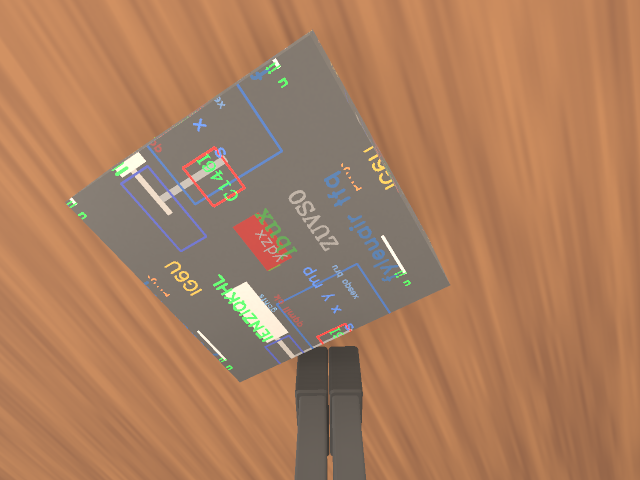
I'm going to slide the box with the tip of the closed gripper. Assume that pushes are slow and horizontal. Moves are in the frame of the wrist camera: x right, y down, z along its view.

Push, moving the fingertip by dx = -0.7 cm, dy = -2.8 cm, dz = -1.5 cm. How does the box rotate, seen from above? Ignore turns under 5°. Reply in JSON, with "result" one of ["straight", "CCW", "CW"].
{"result": "straight"}

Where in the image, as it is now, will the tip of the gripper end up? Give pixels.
(302, 287)

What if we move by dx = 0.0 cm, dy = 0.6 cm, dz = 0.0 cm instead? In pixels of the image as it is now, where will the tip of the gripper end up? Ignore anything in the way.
(328, 399)
